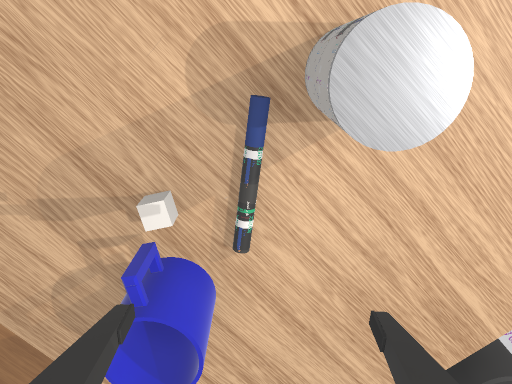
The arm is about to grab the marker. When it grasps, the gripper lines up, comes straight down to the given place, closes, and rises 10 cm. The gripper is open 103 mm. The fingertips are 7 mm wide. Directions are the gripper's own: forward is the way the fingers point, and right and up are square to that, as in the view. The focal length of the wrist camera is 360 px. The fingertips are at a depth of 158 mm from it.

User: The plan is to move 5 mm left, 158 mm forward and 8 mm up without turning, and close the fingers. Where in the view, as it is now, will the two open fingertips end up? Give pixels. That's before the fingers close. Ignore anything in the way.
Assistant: [188, 179] and [311, 182]

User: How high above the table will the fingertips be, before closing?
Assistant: 19 mm

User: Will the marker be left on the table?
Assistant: Yes.
